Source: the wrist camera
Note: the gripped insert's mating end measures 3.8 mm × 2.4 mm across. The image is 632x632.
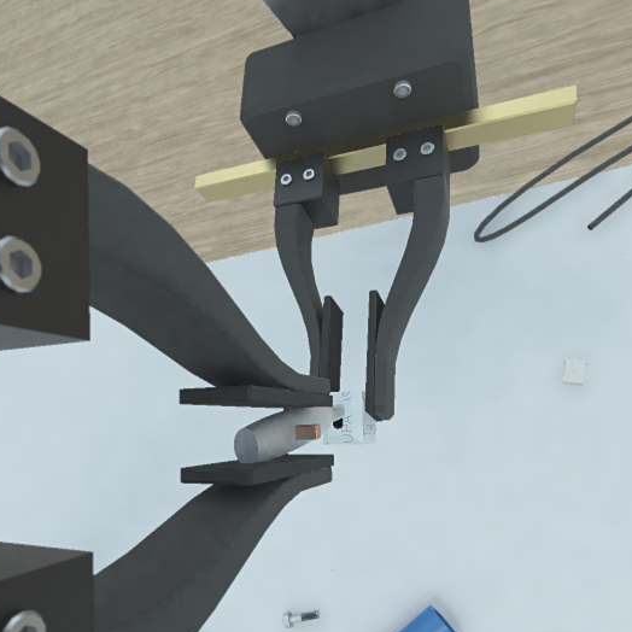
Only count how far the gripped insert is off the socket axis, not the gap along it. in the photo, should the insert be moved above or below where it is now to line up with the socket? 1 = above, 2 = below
2
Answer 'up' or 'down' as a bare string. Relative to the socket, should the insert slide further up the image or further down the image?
down
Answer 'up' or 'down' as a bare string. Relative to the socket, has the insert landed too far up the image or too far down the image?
up
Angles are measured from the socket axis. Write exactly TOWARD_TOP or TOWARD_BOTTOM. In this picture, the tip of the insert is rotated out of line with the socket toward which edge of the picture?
TOWARD_TOP
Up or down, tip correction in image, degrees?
Down 7°
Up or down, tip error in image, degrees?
Up 7°
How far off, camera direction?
3.0 mm too close to the camera.
